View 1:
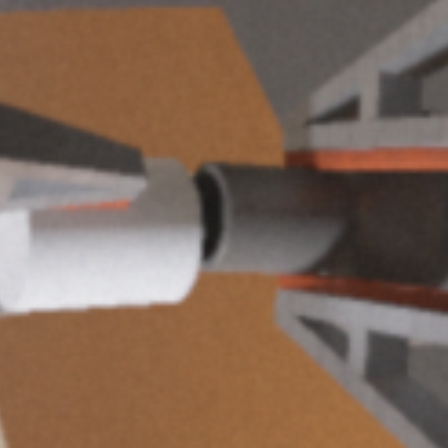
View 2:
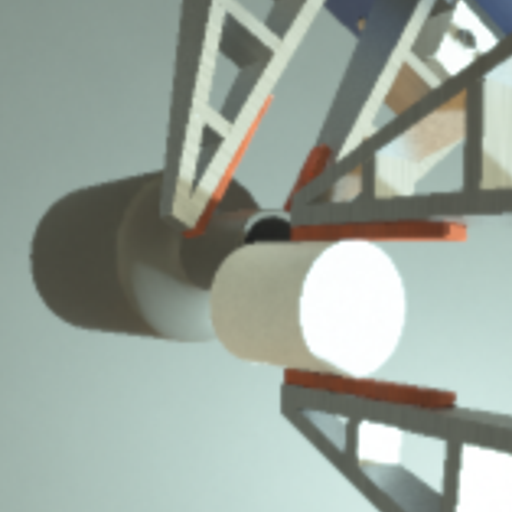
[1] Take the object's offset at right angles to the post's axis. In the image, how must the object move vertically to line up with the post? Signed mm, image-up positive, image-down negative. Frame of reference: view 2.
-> +7.9 mm

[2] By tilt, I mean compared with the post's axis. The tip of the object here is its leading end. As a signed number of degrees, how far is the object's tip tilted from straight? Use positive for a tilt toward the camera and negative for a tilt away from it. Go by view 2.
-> +3°

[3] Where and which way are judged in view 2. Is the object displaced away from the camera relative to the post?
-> No
